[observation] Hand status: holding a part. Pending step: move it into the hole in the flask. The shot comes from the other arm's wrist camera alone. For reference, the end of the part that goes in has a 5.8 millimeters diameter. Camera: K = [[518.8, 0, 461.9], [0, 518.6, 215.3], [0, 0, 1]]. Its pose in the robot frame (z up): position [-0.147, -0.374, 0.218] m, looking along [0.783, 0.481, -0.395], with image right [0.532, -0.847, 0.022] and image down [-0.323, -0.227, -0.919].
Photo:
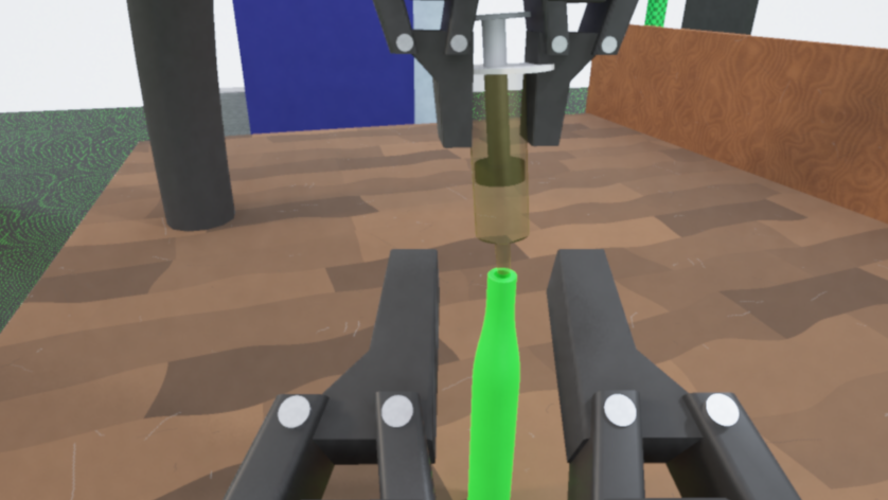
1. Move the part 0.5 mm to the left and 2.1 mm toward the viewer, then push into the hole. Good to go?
No. That move goes the wrong way. Swing the part's rear end 5 degrees to the right and 3 degrees toward the viewer, pivoting on its lower end. Shift the part 0.5 mm to the left and 2.1 mm away from the viewer. Then guide it straight in.

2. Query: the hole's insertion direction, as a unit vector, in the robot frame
[0.00, 0.00, -1.00]

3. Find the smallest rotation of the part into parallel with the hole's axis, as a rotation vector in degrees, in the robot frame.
[6, 0, 0]

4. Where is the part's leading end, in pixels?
[503, 271]

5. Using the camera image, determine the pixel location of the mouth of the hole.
[502, 274]

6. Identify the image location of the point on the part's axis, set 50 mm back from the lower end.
[498, 132]

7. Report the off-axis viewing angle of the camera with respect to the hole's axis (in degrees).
61 degrees

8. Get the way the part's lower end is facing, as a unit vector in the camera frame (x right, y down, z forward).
[0.06, 0.94, 0.34]

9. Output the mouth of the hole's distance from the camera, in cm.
19.0 cm

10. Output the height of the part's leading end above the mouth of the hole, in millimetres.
2.3 mm

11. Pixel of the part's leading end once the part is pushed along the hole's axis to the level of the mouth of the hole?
[503, 277]

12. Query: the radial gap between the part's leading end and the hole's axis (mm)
2.2 mm
